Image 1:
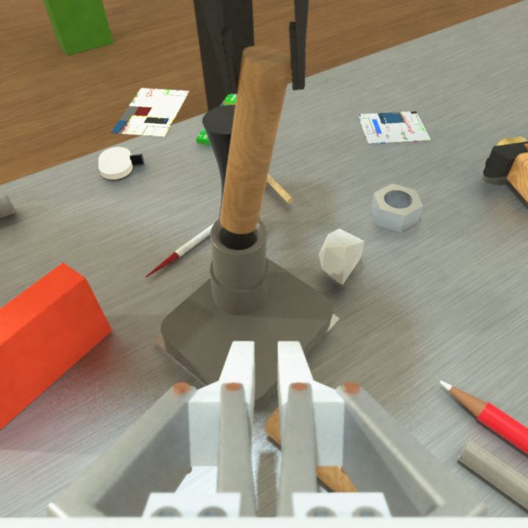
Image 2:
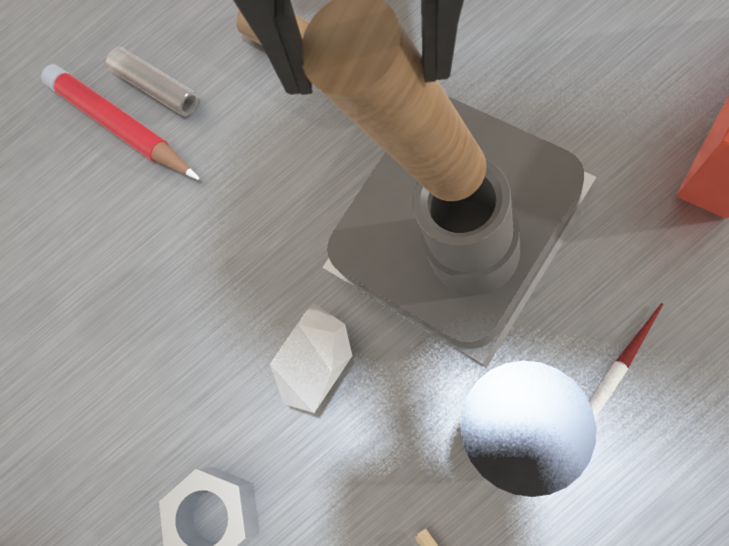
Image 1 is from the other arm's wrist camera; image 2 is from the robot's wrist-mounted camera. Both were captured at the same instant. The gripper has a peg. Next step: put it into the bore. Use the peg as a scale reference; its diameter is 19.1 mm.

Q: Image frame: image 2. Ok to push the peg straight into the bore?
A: No. Swing the peg's rear end 9° right and 6° to the far side, pivoting on its tip. Shift the peg 4.2 mm to the near side. Then guide it straight in.
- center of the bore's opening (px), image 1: (238, 232)
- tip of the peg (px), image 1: (238, 221)
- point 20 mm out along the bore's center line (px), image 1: (238, 205)
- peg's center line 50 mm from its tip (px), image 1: (254, 132)
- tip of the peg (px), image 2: (453, 169)
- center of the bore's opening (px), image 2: (460, 198)
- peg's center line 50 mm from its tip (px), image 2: (402, 107)
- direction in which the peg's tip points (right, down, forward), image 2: [0.35, 0.14, 0.92]
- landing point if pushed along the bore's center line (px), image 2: (457, 186)
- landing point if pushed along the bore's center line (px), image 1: (239, 238)
